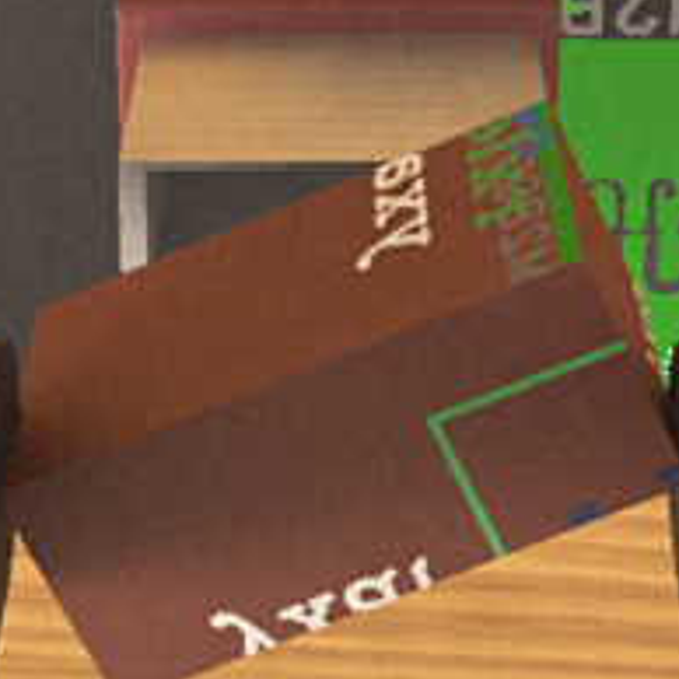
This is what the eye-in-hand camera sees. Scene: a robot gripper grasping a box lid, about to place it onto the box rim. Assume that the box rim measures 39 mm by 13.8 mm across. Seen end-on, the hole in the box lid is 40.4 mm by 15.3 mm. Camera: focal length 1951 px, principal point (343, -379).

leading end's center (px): (340, 300)
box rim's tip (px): (339, 230)
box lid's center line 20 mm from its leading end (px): (342, 466)
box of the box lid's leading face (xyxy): [39, 96, 642, 494]
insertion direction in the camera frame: [0.00, -0.26, 0.97]
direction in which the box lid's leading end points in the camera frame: [-0.01, -0.26, 0.97]
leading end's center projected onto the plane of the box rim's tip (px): (340, 206)
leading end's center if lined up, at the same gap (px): (339, 327)
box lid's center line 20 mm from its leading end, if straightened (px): (341, 466)
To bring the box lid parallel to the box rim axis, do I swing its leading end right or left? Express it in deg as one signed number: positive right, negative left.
0
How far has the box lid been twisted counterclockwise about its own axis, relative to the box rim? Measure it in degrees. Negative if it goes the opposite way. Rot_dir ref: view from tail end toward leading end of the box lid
25
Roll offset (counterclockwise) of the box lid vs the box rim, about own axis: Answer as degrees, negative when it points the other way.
25
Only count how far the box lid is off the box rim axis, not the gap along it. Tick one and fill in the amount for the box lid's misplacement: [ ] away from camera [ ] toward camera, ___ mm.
Toward camera, 2.5 mm
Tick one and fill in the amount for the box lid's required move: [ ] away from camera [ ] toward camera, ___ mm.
Away from camera, 2.5 mm
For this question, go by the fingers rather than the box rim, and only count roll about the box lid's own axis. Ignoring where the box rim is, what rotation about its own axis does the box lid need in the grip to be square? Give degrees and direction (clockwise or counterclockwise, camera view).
25° clockwise
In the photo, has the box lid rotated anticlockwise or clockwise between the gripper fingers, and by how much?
It has rotated 25° anticlockwise between the fingers.
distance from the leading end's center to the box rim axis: 2.5 mm
